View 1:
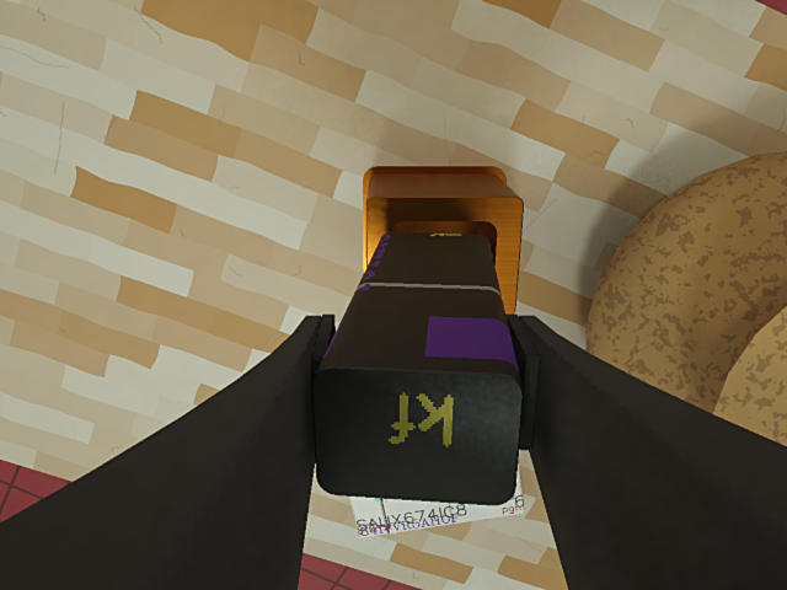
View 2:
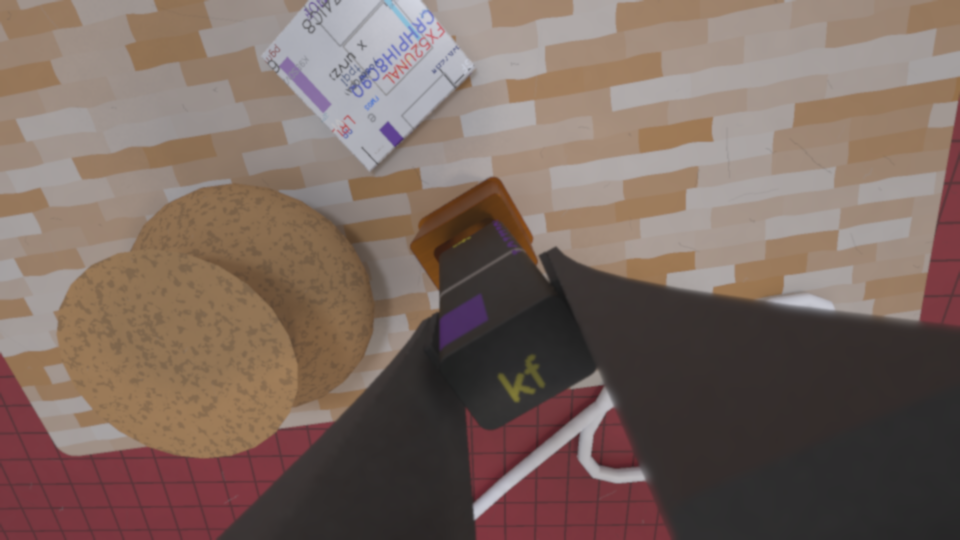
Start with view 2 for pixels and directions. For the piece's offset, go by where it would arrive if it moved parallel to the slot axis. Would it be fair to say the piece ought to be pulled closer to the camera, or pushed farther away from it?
pushed
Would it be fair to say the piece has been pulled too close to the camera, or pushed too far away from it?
pulled
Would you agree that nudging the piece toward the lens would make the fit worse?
Yes
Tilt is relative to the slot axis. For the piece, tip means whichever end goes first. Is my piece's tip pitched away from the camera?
Yes.
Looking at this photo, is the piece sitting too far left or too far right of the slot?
It's sitting too far right.
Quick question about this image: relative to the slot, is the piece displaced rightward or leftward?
It's displaced rightward.
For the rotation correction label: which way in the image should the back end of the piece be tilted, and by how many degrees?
Left, 6°
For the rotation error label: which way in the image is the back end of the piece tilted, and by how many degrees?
Right, 6°
